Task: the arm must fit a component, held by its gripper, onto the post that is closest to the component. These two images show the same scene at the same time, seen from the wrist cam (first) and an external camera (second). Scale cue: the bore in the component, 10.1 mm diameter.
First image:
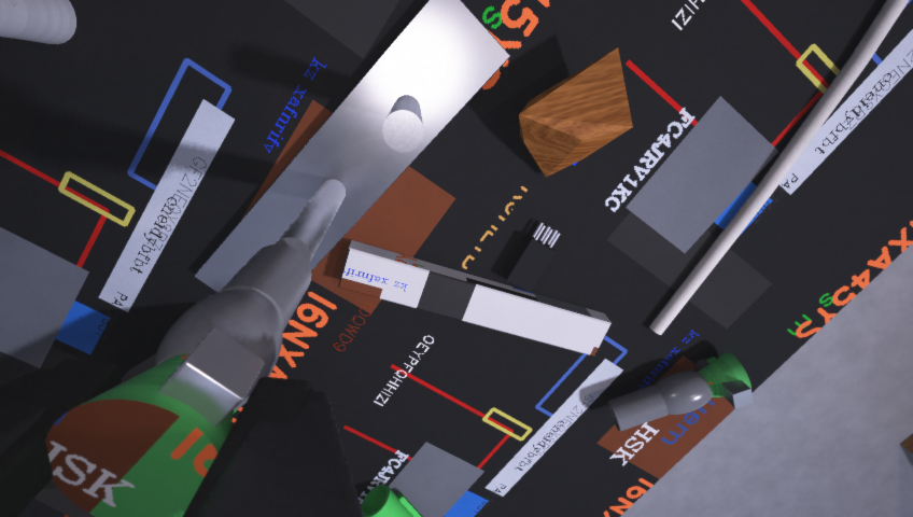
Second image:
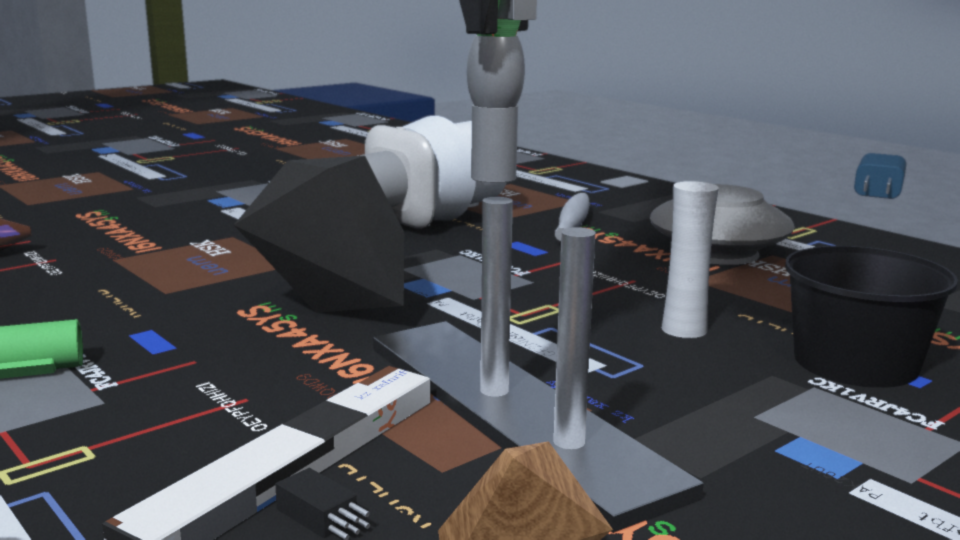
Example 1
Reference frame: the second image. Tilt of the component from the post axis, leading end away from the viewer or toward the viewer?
Toward
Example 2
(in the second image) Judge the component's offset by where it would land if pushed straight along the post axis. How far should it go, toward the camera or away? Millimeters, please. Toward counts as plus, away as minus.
+1.4 mm
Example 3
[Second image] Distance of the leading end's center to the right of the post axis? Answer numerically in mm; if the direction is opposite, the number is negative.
-1.4
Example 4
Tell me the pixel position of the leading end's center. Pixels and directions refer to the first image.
(281, 272)
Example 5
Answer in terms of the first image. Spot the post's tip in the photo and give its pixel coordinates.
(291, 255)
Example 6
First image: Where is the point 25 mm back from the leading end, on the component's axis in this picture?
(241, 326)
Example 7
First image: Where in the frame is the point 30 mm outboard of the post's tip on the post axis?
(253, 313)
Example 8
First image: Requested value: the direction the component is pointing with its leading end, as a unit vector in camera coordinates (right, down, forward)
[-0.04, -0.37, 0.93]
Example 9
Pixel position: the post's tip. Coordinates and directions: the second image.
(497, 200)
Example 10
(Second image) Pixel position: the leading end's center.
(493, 178)
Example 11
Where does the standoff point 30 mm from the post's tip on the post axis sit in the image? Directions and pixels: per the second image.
(499, 103)
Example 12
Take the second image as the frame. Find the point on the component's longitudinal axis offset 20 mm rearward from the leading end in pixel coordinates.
(494, 113)
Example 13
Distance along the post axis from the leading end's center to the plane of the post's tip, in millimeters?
6.6 mm
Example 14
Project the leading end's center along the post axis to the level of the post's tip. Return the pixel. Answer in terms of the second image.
(493, 199)
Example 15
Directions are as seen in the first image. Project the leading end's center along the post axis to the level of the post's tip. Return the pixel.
(287, 261)
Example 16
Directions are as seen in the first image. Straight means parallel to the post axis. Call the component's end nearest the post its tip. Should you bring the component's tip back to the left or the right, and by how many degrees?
The left, 2°
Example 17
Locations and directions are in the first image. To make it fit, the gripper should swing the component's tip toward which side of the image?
Left
